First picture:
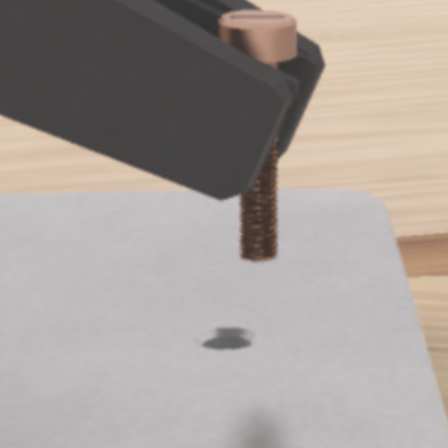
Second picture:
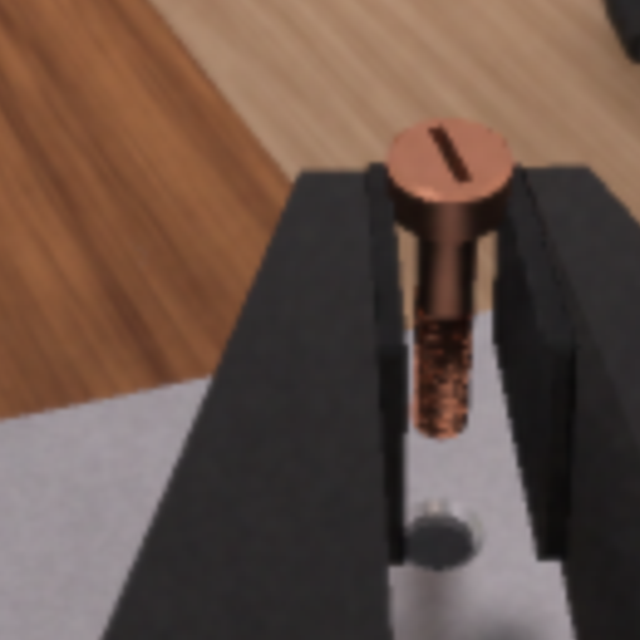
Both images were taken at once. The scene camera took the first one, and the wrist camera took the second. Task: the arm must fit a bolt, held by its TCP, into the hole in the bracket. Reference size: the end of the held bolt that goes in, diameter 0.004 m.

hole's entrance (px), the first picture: (227, 338)
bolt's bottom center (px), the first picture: (258, 256)
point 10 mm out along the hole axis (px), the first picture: (225, 244)
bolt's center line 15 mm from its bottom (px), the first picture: (257, 110)
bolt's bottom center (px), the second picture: (440, 419)
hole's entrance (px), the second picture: (437, 535)
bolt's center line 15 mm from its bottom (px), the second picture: (446, 265)
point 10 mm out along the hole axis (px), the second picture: (442, 447)
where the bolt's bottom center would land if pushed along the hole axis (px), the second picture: (436, 498)
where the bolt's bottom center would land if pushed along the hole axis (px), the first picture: (259, 341)

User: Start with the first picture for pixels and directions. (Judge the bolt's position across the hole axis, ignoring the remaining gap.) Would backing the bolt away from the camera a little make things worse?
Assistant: No
